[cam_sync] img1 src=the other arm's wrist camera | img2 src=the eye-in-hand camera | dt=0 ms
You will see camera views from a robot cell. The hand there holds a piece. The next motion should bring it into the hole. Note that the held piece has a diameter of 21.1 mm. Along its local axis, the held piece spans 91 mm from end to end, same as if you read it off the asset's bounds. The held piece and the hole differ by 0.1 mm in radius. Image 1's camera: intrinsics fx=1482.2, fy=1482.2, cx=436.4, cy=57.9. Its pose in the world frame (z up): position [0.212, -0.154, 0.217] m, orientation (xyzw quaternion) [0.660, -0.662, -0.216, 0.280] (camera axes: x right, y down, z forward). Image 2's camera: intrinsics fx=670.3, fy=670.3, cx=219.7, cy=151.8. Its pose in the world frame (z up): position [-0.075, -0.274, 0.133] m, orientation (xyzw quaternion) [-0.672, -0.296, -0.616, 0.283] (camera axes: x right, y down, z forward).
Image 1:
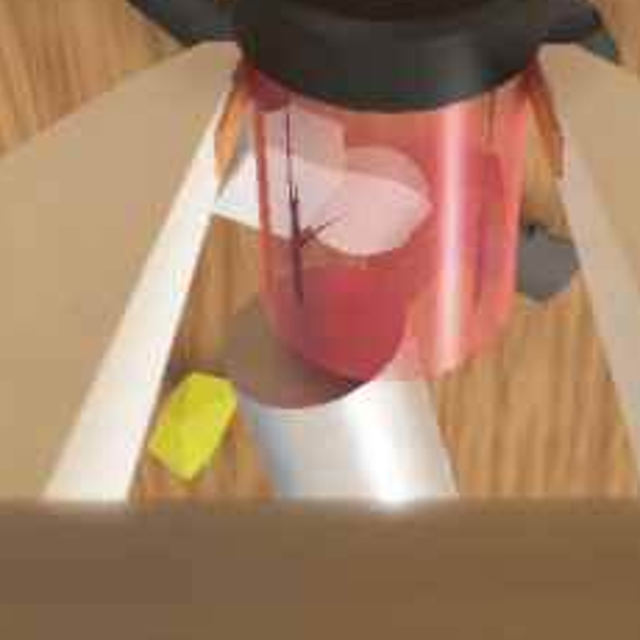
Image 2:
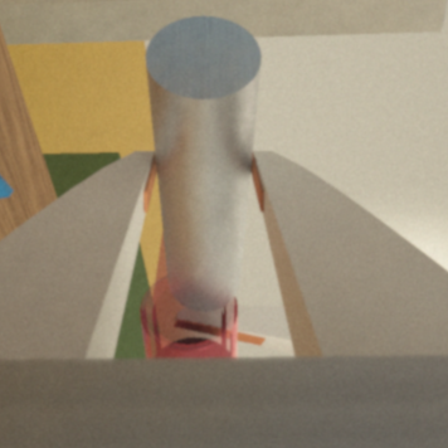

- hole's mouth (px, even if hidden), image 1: [388, 287]
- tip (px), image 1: [313, 333]
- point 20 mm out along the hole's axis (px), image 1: [387, 402]
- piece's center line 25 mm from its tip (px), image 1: [360, 473]
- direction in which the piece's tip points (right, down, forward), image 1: [-0.18, -0.79, -0.59]
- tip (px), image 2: [204, 277]
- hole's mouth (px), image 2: [189, 307]
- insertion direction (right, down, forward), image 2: [0.01, 0.75, 0.67]
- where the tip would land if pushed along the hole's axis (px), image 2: [204, 283]
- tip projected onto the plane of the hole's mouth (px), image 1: [312, 316]

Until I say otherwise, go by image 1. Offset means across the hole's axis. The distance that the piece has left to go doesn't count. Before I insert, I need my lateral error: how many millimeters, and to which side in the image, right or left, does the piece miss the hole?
8.5 mm, left

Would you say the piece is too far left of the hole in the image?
Yes

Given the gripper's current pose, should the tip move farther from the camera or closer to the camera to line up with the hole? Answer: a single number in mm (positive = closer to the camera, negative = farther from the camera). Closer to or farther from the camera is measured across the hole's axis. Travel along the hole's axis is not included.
-4.1

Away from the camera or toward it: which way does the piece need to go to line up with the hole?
away

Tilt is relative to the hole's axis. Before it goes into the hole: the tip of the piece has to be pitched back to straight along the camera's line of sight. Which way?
Toward the lens

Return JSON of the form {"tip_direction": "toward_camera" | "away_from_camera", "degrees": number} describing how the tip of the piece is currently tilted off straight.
{"tip_direction": "away_from_camera", "degrees": 2}

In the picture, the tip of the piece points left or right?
left

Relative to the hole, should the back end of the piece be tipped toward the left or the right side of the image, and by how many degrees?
Toward the left side, 12 degrees

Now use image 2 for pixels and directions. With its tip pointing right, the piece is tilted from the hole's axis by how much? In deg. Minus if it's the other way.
-1
